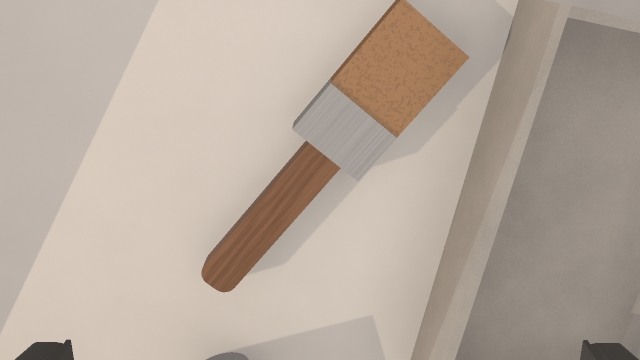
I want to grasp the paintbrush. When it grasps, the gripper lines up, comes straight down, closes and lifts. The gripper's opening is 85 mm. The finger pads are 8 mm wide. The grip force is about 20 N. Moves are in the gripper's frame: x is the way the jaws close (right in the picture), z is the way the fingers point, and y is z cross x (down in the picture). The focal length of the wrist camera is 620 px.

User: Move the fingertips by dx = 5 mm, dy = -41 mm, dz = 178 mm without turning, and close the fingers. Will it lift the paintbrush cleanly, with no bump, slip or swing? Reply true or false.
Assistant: false

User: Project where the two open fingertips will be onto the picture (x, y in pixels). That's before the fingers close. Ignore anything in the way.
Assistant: [235, 18] and [438, 17]
